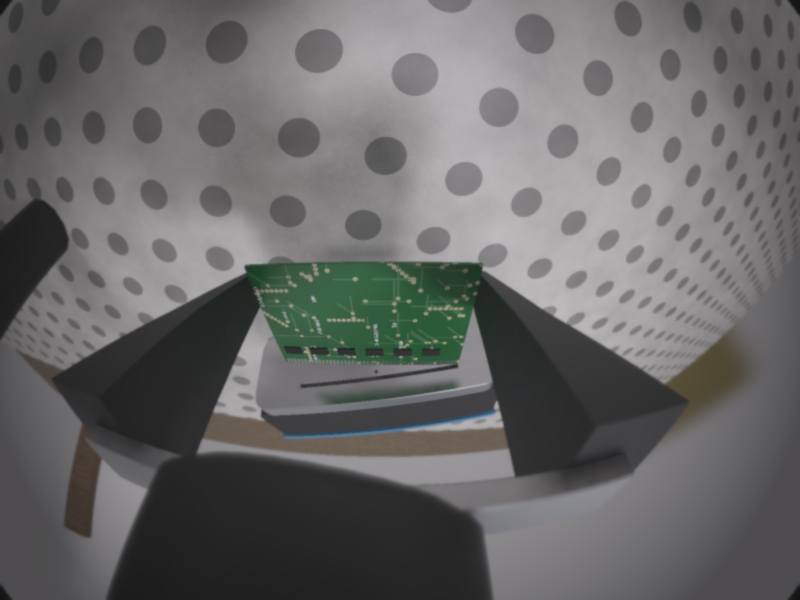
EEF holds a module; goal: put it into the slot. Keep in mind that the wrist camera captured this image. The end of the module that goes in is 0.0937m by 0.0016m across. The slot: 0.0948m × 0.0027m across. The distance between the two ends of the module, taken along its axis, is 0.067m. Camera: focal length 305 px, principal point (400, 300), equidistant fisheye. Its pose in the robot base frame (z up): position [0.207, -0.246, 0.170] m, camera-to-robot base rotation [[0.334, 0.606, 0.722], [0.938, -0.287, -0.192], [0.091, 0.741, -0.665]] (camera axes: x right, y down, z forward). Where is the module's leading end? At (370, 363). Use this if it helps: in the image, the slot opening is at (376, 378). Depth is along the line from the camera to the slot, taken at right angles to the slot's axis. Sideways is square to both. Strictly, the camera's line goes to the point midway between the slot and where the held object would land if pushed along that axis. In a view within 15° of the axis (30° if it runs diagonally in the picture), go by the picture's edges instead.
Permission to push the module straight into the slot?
Not yet. Tilt the module's tail end 9° to the left, pivoting on its leading end. Turn it 5° anticlockwise, as seen from its tail end. Then guide it straight in.

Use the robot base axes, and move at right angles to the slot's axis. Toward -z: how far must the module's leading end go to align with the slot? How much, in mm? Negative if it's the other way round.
-0.1

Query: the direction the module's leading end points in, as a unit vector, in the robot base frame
[0.94, -0.34, 0.05]

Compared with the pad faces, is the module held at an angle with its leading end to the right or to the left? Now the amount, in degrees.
0°

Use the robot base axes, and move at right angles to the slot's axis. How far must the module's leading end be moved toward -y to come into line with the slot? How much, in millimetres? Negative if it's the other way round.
-0.1

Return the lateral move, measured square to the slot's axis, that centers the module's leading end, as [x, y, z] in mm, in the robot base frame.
[0.0, 0.1, 0.1]

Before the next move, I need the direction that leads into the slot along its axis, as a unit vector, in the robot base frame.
[0.98, -0.21, 0.00]
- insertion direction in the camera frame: [0.13, 0.65, 0.75]
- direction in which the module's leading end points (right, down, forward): [0.00, 0.71, 0.71]
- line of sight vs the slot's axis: 29°
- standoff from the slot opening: 17.1 mm
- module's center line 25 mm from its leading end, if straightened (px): (359, 337)
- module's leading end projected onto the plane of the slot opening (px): (376, 378)
